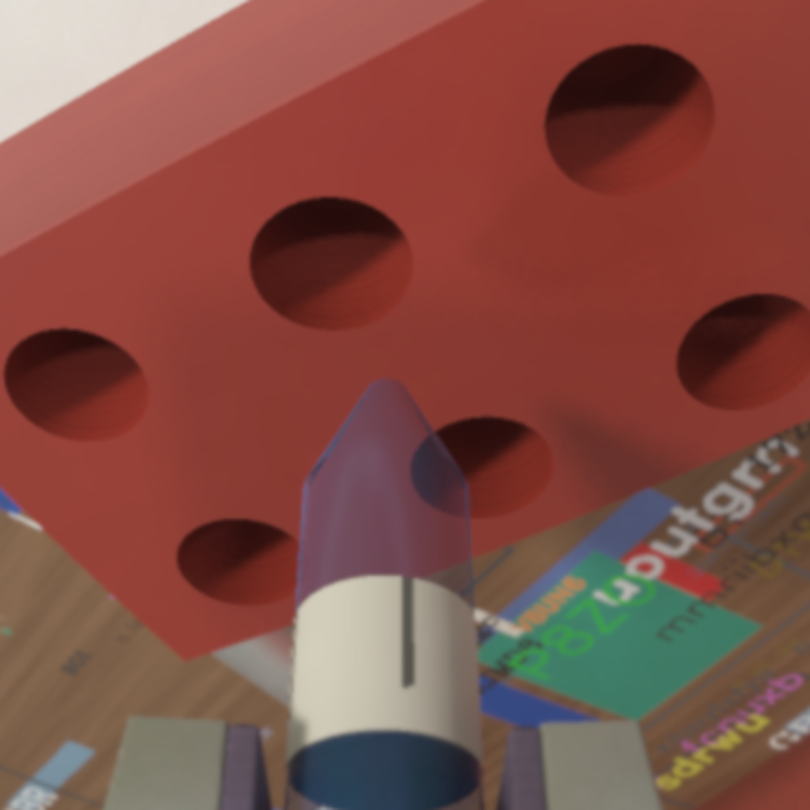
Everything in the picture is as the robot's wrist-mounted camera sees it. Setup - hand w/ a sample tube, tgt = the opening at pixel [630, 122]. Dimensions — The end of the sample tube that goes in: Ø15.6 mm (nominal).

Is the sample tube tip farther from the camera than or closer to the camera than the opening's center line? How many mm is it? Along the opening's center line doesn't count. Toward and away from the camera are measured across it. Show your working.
Tip at [386, 391], opening at [630, 122]
Gap along the axis ≈ 19.3 mm
Pushed straight in, it lands at [386, 280]
Its miss has a component of 119.2 px farther from the camera
Scale that way ≈ 7.62 px/mm
Offset = 119.2 / 7.62 = 15.6 mm
So: Farther, 15.6 mm
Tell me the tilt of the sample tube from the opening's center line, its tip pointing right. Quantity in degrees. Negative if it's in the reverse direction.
+1
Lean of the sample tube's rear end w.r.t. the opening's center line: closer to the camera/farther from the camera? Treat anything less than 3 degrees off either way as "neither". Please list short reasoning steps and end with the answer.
If it were straight, the sample tube would be seen about 41° from end-on
It's seen about 45° from end-on
Its rear end leans 45 - 41 = 4° farther from the camera, so its tip points closer to the camera
So: Farther
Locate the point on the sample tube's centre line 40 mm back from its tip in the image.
[384, 737]
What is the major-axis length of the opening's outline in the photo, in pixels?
173 px
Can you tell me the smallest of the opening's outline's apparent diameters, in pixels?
149 px
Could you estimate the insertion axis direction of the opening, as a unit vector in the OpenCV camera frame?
[-0.02, -0.53, 0.85]
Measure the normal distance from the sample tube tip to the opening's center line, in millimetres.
33.3 mm
